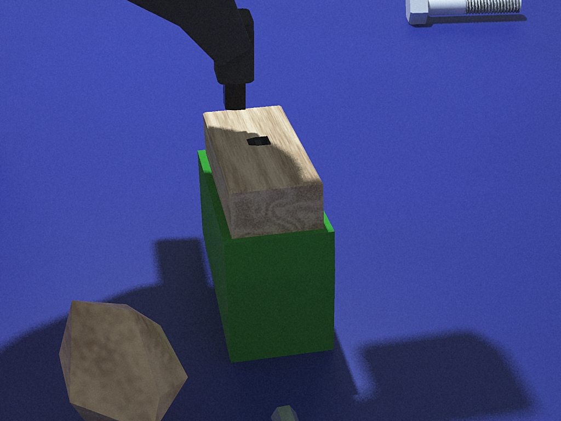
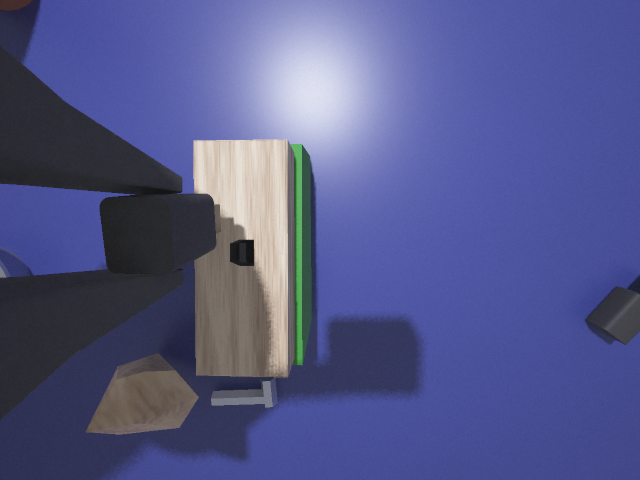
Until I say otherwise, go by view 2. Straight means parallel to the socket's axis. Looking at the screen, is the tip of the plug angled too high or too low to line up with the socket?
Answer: Too high
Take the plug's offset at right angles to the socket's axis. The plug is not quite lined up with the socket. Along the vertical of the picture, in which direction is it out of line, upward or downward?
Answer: Upward
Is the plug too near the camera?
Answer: No
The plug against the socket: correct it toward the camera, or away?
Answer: toward the camera
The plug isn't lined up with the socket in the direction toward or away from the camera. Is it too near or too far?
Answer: Too far
